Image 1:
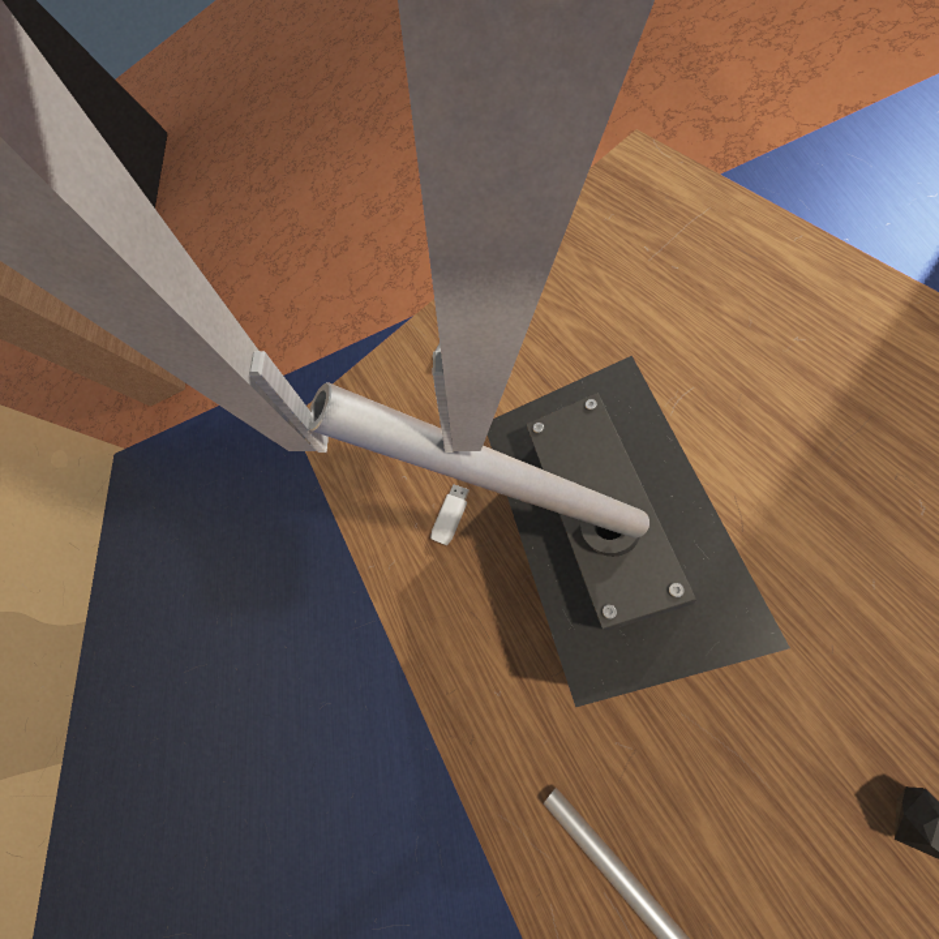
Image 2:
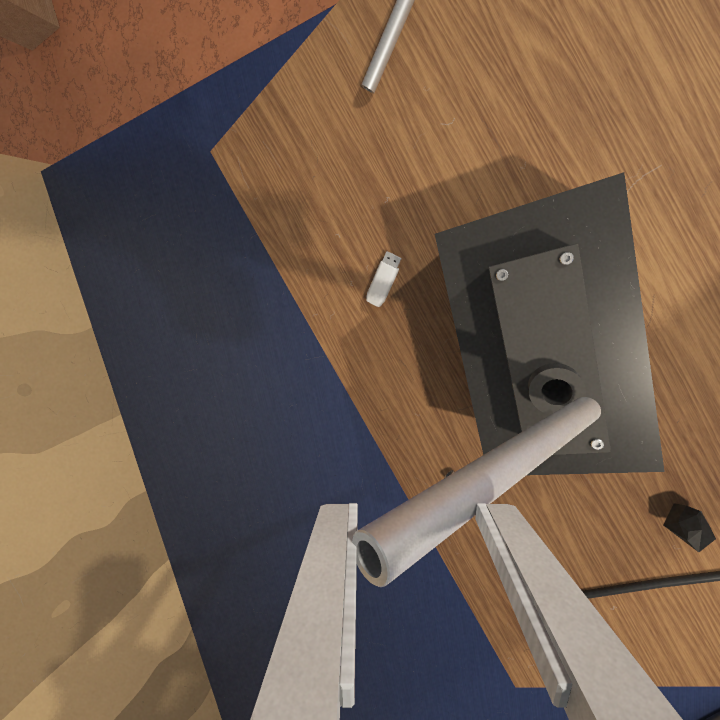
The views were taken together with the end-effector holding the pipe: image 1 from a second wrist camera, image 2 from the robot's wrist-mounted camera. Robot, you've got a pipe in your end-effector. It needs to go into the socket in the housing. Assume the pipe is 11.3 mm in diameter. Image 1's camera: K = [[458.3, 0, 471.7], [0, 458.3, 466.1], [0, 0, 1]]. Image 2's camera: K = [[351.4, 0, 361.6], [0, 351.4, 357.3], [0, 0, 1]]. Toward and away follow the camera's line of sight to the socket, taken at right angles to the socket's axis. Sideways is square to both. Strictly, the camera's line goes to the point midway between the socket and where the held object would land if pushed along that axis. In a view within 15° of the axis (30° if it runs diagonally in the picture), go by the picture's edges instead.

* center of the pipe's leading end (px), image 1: (636, 523)
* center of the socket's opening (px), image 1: (609, 524)
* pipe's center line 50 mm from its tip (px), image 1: (554, 493)
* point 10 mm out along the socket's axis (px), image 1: (606, 518)
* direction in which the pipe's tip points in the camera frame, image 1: [0.75, 0.27, 0.60]
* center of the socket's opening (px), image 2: (556, 392)
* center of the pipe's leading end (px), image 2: (586, 409)
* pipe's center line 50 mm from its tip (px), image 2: (538, 442)
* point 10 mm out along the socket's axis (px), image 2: (559, 399)
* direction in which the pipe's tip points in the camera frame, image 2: [0.75, -0.14, 0.65]
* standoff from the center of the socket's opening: 10.2 mm
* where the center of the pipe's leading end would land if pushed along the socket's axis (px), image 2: (582, 401)
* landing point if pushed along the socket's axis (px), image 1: (637, 529)

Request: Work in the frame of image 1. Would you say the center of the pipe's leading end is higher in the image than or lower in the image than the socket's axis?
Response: lower

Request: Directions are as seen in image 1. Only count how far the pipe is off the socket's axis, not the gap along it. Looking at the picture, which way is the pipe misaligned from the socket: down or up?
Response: Down

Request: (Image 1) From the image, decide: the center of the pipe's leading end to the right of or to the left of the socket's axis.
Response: right

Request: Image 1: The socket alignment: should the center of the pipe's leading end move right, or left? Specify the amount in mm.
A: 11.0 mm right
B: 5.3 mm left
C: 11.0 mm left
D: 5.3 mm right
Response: C

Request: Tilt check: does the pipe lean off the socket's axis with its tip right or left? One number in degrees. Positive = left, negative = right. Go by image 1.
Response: -26

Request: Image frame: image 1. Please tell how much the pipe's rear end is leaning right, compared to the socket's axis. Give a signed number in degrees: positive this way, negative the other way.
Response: -26
